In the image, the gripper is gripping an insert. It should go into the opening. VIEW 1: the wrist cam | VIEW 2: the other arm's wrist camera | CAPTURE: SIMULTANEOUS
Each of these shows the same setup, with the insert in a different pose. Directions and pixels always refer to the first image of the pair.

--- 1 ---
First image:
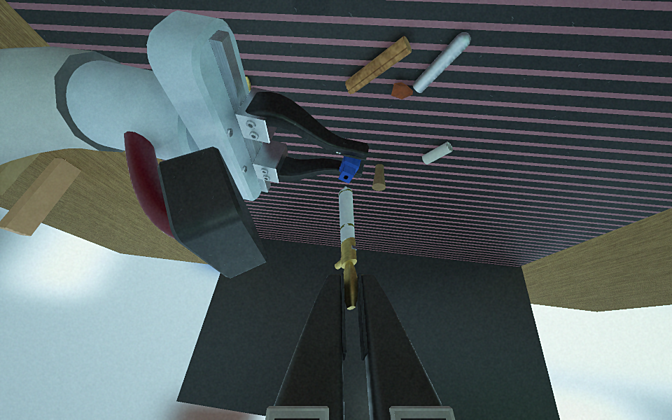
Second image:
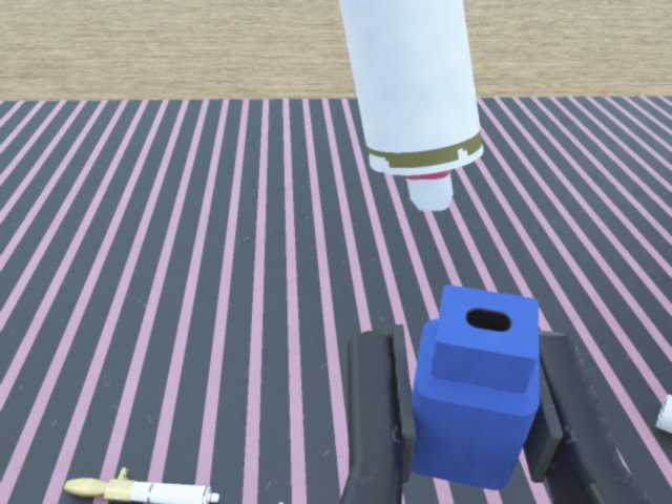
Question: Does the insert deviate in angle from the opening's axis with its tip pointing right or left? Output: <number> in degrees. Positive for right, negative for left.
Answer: -14

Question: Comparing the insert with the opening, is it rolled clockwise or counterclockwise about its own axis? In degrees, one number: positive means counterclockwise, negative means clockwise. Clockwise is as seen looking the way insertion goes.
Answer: -11

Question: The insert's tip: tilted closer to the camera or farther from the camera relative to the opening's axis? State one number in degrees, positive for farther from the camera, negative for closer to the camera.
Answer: 13

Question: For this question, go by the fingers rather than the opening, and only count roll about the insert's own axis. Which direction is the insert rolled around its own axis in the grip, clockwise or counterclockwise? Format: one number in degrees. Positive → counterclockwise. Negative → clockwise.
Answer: -30
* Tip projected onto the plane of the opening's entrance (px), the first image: (350, 172)
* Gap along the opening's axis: 12 mm

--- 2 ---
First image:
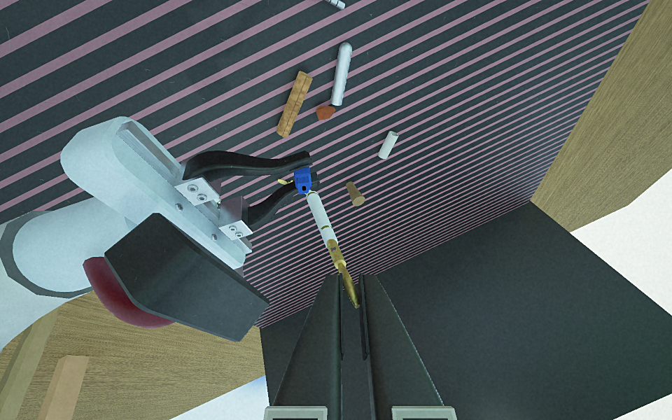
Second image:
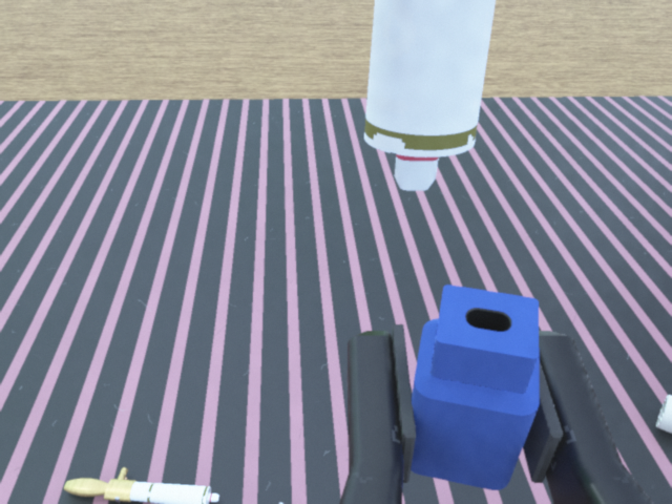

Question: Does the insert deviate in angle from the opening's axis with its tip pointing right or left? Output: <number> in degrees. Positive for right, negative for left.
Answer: -10

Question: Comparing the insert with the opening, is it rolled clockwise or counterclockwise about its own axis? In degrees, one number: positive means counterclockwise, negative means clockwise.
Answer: 15

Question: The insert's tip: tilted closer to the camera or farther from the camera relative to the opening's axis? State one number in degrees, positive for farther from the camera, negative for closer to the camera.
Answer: 0

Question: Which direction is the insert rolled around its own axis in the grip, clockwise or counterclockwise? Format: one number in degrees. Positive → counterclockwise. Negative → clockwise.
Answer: 15
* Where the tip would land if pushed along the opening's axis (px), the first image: (308, 177)
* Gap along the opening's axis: 12 mm

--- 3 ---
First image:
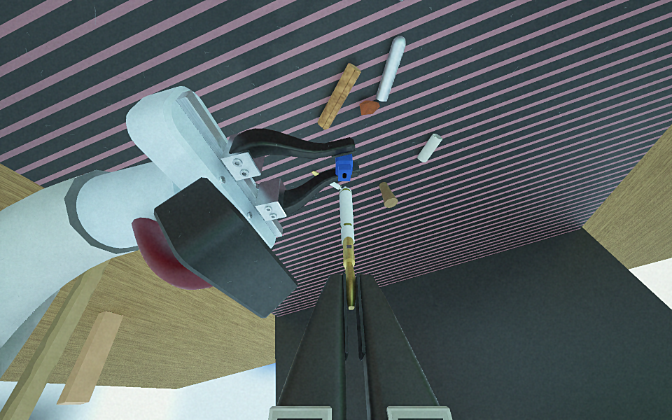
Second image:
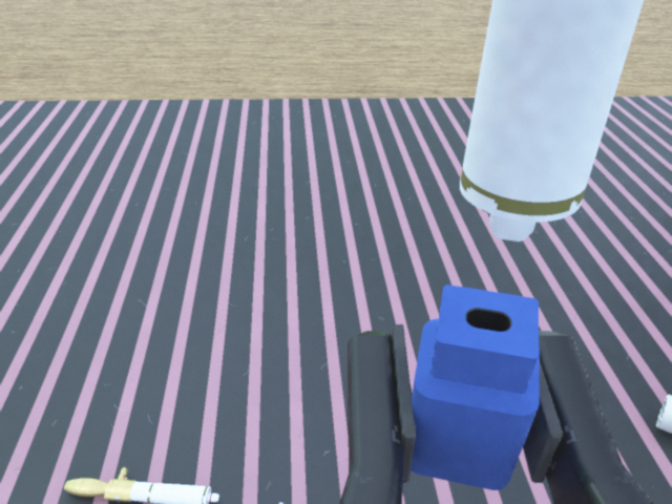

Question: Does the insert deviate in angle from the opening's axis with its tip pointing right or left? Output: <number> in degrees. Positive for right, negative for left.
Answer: 0

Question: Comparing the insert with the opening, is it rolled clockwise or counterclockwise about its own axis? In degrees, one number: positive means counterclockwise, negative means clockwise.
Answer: 0

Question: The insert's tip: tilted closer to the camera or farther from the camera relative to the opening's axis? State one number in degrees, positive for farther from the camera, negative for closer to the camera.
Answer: 0

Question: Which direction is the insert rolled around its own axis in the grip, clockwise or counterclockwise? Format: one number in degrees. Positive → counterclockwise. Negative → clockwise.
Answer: 0
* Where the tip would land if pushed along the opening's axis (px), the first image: (344, 175)
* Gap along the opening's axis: 11 mm

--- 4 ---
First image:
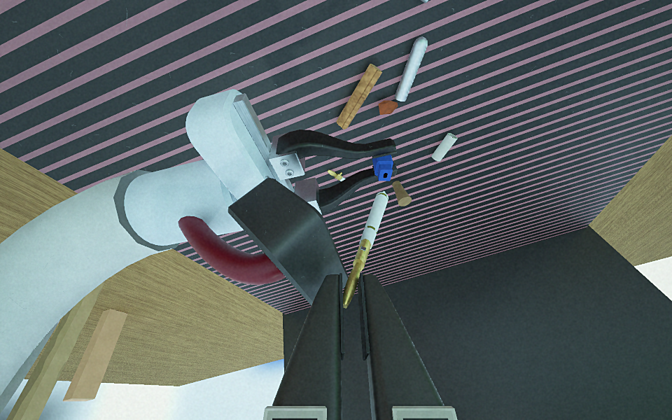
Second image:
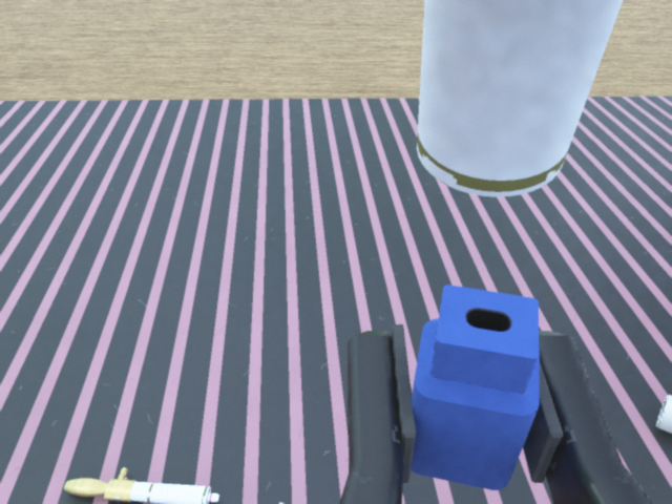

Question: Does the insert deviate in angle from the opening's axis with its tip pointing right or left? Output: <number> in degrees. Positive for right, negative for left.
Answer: 20

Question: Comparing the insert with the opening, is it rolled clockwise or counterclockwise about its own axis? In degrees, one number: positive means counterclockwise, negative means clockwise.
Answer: 0

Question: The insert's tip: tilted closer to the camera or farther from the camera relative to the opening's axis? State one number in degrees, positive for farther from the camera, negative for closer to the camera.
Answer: 7

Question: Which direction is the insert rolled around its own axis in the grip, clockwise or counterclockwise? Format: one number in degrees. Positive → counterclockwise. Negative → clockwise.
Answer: 0
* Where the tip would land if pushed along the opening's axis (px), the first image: (379, 171)
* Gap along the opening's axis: 18 mm

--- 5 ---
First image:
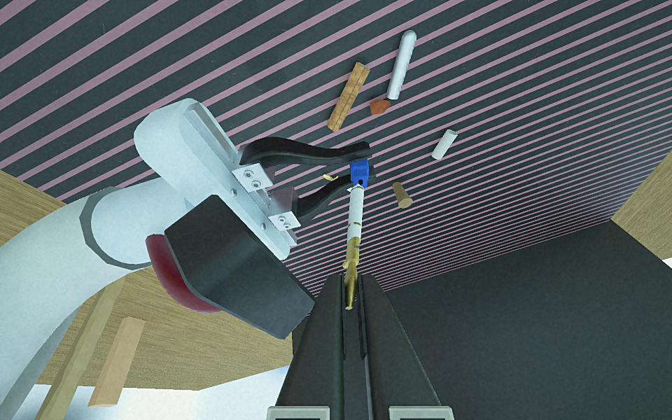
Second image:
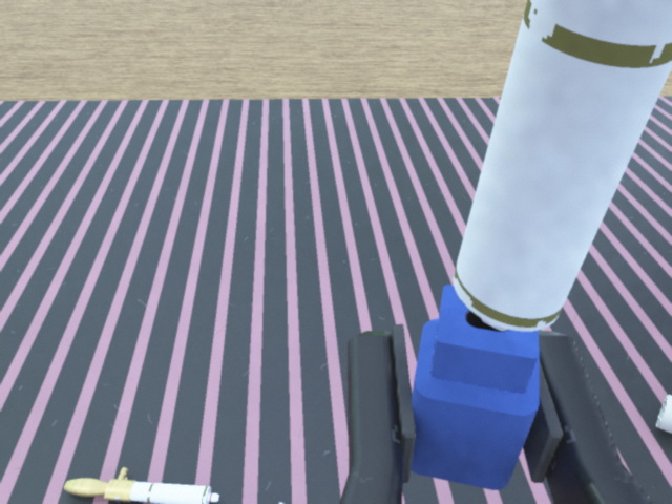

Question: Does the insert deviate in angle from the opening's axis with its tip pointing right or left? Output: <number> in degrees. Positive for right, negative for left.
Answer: 7

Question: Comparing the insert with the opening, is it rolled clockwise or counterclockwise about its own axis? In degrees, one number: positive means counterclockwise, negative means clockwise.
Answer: -21

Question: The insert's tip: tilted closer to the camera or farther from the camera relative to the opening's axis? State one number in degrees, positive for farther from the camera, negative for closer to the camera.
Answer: -1

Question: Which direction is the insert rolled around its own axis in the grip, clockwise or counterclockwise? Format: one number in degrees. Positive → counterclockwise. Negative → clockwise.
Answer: -17
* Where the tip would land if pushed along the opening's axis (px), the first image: (357, 182)
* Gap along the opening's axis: 2 mm
